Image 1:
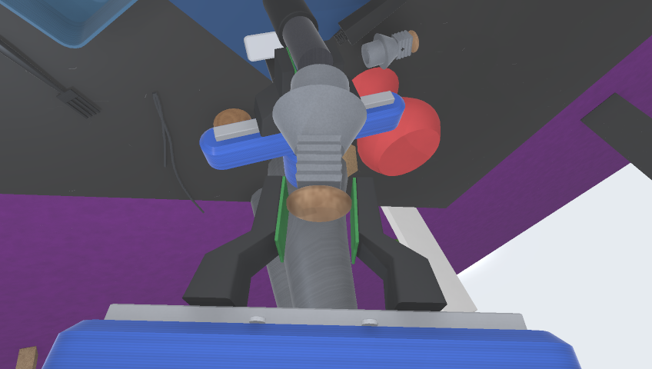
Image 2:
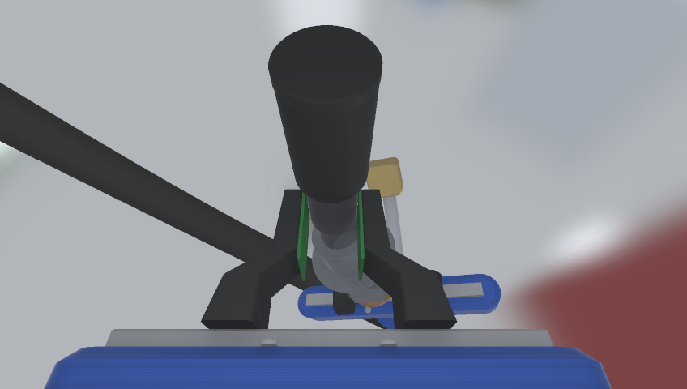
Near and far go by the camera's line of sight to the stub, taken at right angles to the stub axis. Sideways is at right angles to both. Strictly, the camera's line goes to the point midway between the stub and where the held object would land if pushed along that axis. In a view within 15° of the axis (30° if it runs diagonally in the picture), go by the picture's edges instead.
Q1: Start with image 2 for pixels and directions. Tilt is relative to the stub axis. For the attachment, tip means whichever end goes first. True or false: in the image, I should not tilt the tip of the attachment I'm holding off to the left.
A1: True

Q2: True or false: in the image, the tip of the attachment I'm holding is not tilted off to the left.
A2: False

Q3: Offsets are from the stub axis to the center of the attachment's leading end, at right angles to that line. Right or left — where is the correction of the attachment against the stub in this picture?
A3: Left

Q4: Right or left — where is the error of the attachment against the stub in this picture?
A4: Right

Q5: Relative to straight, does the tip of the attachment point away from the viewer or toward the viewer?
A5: away

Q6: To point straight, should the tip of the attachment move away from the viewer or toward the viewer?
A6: toward

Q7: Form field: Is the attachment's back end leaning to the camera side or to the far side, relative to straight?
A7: The back end leans 11° to the camera side.

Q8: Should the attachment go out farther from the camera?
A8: Yes

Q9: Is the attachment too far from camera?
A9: No

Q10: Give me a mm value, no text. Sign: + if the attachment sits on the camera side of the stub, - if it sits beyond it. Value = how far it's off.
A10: 1.0
